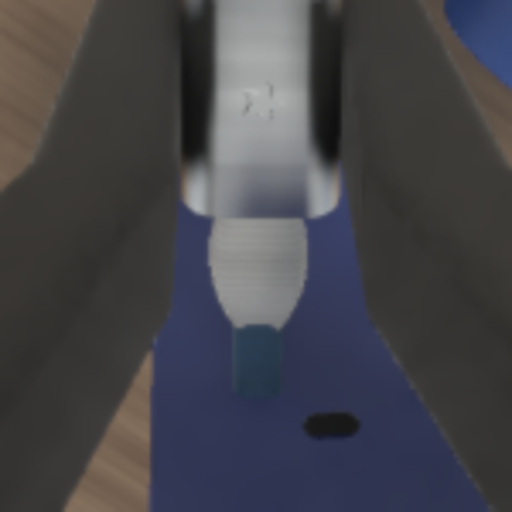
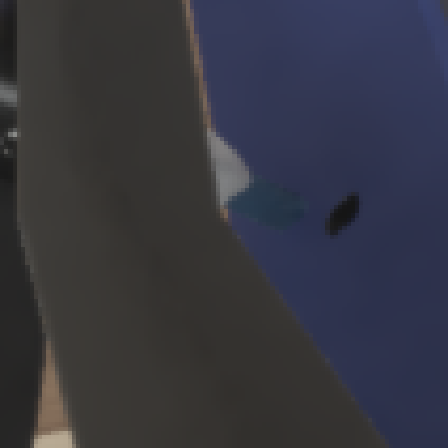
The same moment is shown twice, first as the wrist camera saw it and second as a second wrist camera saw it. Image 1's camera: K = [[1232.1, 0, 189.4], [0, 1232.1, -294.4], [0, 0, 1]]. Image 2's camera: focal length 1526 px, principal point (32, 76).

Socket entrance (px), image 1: (331, 425)
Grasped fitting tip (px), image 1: (257, 388)
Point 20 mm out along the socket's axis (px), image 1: (319, 191)
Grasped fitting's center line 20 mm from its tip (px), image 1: (259, 154)
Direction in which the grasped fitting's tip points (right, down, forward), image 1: [0.01, 0.98, 0.21]
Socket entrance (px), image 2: (342, 214)
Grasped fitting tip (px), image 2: (291, 214)
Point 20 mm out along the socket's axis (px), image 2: (126, 137)
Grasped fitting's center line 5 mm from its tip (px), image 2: (243, 193)
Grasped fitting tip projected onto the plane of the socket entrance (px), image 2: (294, 215)
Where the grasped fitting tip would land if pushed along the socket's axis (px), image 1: (257, 391)
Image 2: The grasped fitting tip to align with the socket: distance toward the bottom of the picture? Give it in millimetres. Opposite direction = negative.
-1.4
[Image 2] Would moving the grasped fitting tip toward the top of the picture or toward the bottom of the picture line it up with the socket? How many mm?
1.4 mm up
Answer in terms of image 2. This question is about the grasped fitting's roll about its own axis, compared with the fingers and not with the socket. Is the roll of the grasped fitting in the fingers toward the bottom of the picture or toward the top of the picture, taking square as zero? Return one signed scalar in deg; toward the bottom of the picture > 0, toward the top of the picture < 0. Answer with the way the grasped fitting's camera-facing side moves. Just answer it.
0
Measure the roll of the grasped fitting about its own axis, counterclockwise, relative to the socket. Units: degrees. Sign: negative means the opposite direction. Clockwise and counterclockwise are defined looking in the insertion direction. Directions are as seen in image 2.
-2
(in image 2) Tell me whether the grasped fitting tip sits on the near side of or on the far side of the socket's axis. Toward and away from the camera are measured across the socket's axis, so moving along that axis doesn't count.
Far side
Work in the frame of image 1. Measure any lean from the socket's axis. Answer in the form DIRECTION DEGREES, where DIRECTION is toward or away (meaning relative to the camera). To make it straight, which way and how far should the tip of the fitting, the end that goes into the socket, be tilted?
away 2
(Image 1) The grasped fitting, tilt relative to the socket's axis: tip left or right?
Left
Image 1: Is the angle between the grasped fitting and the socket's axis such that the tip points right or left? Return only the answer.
Left
